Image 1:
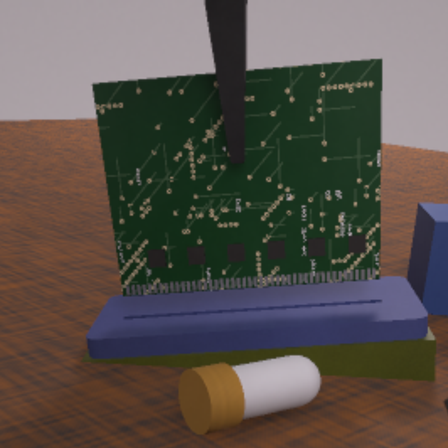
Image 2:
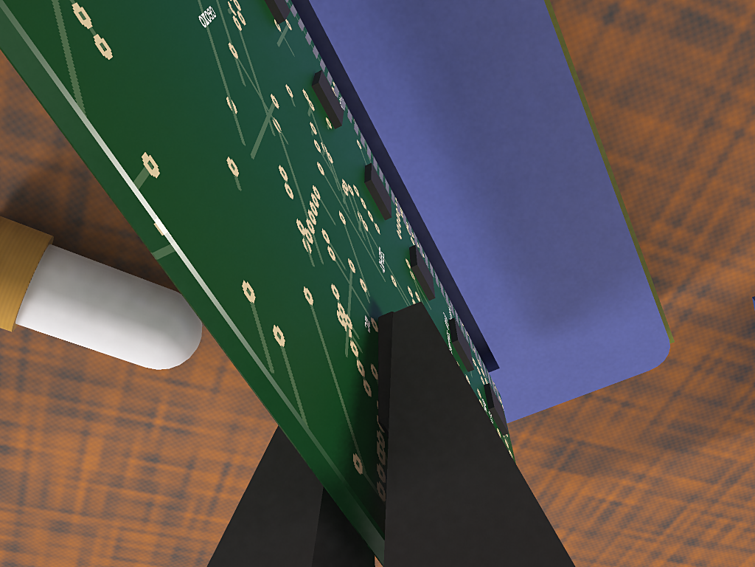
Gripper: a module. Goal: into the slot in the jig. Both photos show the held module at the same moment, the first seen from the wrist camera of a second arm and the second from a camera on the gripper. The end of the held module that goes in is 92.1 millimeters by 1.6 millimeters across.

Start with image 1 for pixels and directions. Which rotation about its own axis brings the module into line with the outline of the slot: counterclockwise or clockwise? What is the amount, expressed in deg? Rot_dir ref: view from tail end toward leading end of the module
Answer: 0.0 degrees
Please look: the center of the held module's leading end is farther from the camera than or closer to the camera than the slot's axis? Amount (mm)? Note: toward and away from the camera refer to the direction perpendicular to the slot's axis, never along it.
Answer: 0.0 mm
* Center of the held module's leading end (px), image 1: (250, 287)
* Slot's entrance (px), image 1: (251, 309)
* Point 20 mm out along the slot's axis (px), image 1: (247, 254)
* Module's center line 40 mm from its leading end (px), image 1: (242, 169)
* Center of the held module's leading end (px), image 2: (382, 182)
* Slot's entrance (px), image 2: (380, 162)
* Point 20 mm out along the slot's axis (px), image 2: (381, 214)
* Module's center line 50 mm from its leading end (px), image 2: (385, 386)
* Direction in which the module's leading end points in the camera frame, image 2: [0.00, -0.50, 0.86]
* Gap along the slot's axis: 8.1 mm
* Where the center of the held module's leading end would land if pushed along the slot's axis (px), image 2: (381, 163)
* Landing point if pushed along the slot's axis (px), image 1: (251, 309)
